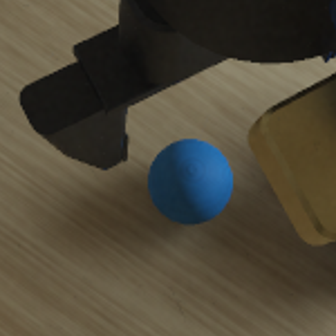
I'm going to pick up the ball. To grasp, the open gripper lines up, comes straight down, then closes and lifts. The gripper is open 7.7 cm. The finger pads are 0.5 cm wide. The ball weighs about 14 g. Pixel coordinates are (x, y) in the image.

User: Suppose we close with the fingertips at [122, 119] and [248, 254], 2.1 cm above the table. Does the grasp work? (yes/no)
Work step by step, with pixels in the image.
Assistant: Way in: clear.
The fingers overlap it by 1.4 cm from their tips.
Width at the pads: 3.3 cm
Once gripped, the pads press on it about 10° from head-on.
Weight: about 14 g
Center of mass: [190, 181], 0.4 cm horizontally from the middle of where it's gripped
The pads can hold that.
Answer: yes
